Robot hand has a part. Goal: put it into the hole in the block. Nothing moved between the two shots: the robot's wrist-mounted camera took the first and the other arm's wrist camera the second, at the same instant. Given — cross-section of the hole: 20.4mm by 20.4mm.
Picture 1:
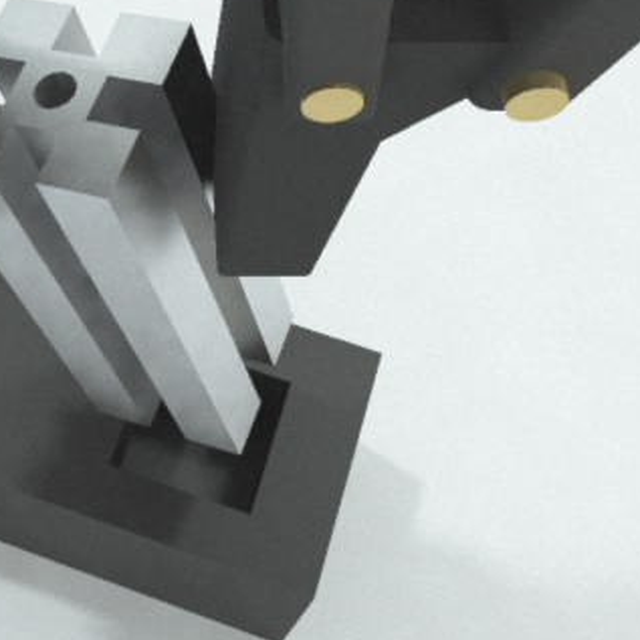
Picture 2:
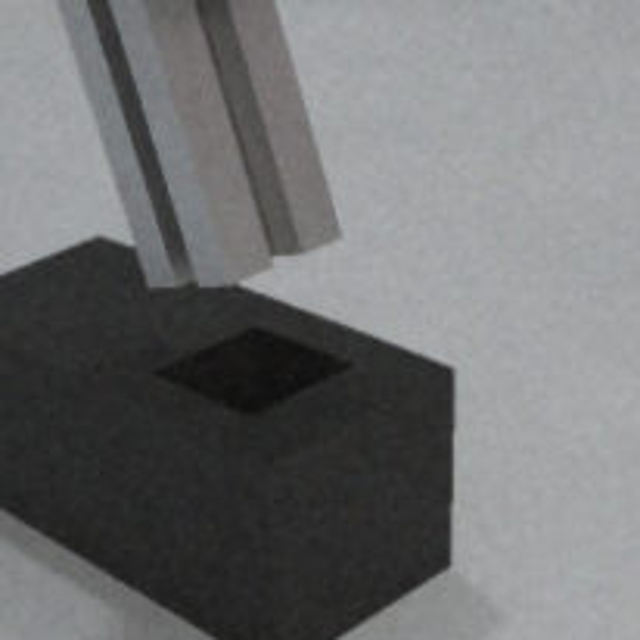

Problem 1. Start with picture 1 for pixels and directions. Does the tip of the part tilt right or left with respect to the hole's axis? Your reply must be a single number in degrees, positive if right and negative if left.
18

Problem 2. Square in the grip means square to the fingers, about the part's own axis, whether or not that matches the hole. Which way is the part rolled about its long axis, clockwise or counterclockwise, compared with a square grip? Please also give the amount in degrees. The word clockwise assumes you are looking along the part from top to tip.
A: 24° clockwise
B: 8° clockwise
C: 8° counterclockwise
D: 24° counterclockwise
A

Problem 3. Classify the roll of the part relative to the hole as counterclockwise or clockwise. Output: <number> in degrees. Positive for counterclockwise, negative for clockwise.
-4

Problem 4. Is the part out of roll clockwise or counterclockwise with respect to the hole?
Clockwise

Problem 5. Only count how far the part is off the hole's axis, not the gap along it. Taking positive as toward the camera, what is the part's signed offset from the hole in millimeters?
-2.2 mm

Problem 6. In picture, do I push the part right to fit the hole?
Yes

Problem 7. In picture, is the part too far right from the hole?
No
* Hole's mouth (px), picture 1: [201, 422]
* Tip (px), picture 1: [196, 364]
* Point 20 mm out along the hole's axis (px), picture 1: [214, 370]
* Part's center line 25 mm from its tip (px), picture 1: [147, 270]
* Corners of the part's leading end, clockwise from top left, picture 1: [156, 282], [293, 316], [240, 455], [99, 411]
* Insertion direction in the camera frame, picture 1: [0.00, 0.47, 0.88]
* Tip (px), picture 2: [244, 262]
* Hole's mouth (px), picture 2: [253, 368]
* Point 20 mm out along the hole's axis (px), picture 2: [245, 238]
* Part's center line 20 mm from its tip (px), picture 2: [203, 126]
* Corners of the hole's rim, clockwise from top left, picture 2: [152, 373], [256, 325], [355, 365], [250, 417]
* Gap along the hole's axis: 15.1 mm
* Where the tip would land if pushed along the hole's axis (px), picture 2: [250, 358]
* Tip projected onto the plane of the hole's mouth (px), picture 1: [187, 404]
